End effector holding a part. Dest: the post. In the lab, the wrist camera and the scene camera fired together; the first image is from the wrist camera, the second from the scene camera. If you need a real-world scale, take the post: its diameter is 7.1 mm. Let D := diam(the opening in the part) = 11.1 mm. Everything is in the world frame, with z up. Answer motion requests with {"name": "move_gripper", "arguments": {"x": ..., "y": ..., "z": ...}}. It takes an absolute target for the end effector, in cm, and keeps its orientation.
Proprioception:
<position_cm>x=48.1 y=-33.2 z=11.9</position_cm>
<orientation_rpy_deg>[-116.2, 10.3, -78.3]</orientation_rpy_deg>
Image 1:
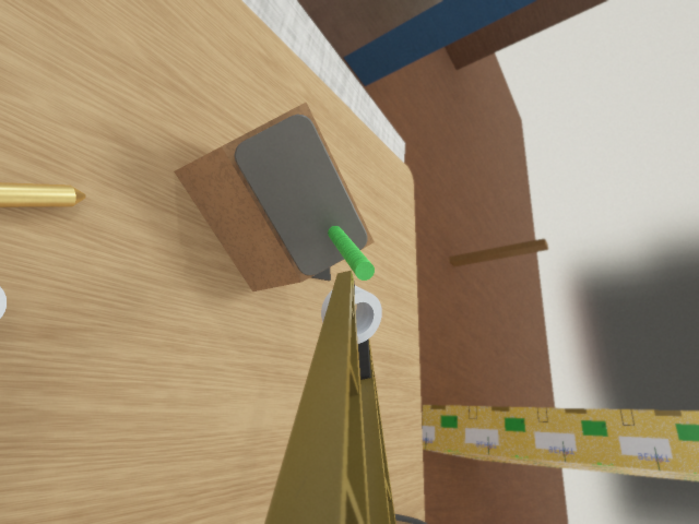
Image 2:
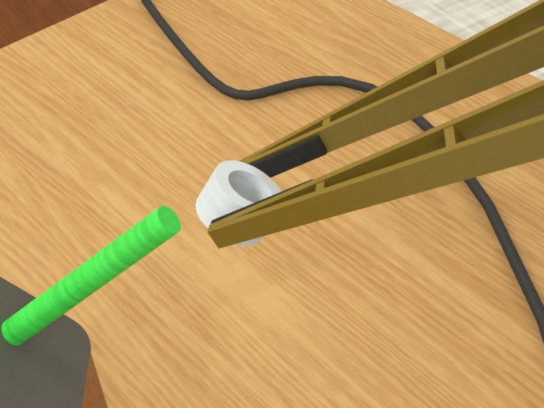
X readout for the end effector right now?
48.1 cm
